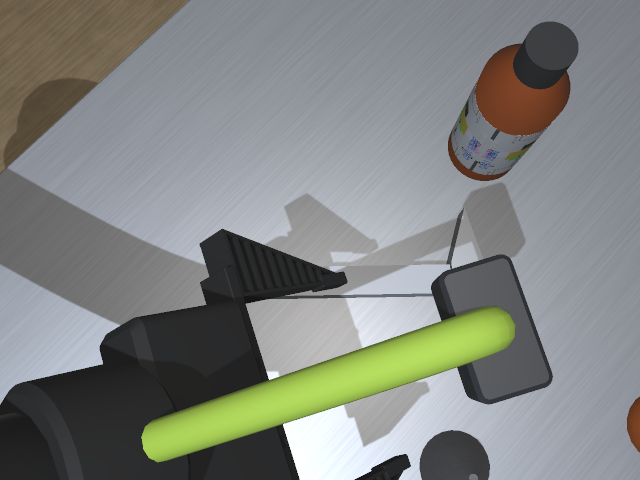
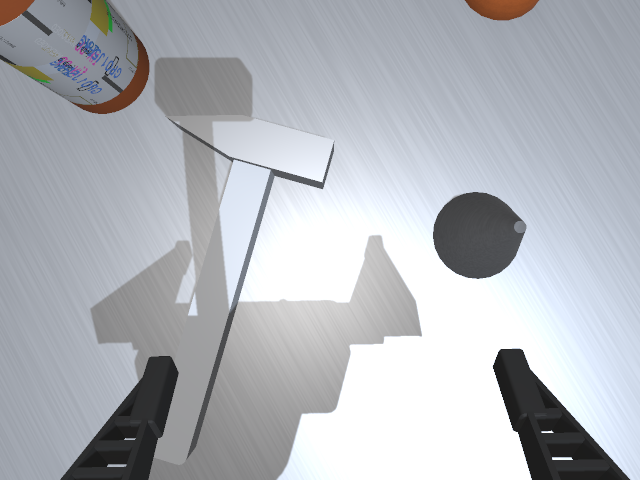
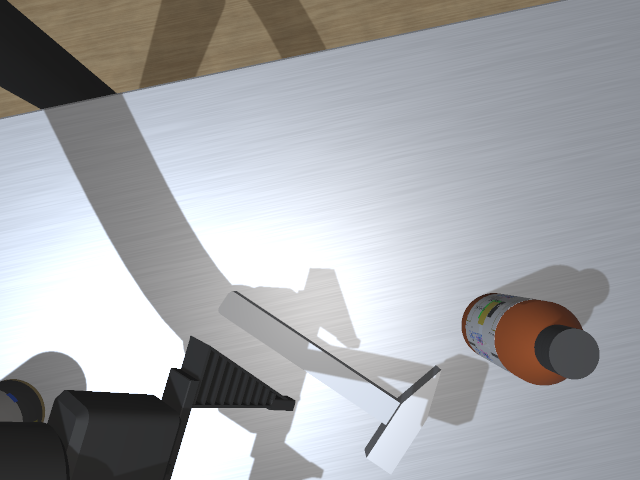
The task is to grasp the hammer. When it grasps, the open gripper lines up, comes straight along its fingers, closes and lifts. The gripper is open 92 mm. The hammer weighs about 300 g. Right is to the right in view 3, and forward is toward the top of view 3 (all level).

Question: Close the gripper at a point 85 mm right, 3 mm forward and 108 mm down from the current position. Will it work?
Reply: Yes.
